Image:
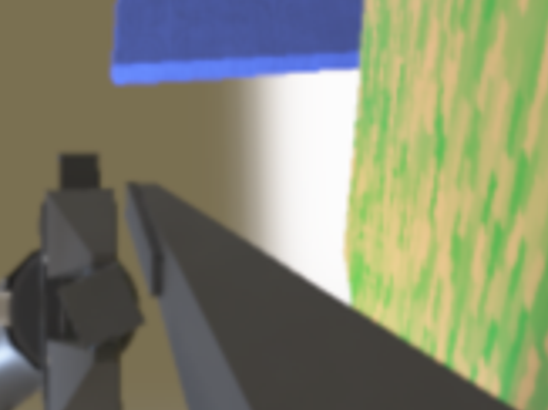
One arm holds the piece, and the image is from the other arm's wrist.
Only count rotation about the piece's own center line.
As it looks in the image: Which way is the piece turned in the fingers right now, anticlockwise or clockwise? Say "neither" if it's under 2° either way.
Anticlockwise
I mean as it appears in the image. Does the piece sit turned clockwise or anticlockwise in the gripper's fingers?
Anticlockwise
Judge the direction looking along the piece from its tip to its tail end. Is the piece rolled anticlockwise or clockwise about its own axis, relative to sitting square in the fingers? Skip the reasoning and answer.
Anticlockwise
